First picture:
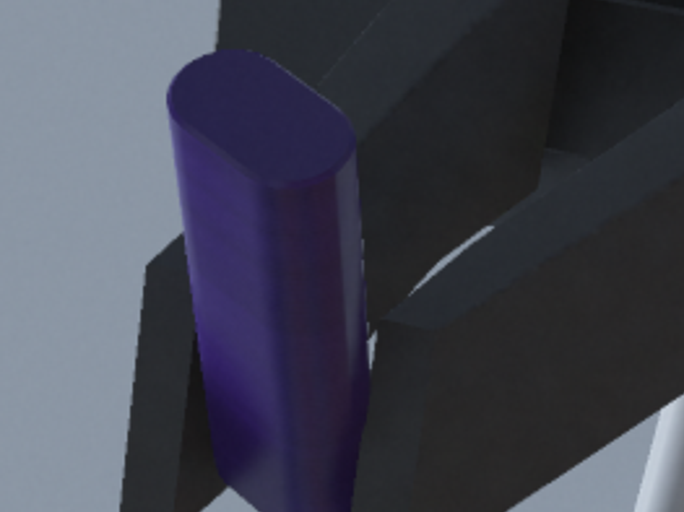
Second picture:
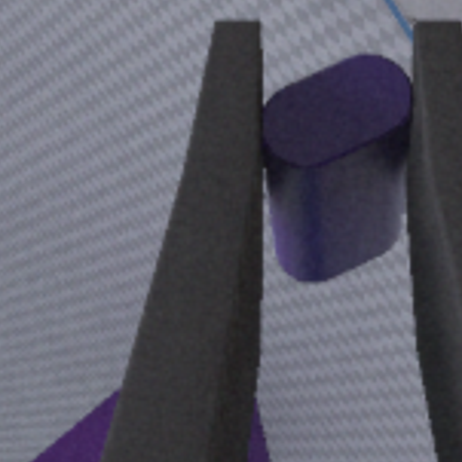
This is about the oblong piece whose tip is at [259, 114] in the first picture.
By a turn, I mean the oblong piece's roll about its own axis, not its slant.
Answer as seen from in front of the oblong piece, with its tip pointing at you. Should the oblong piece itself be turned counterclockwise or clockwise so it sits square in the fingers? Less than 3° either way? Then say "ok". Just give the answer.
counterclockwise
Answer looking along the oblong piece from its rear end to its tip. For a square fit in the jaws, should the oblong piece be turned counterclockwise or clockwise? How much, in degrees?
clockwise, 26°
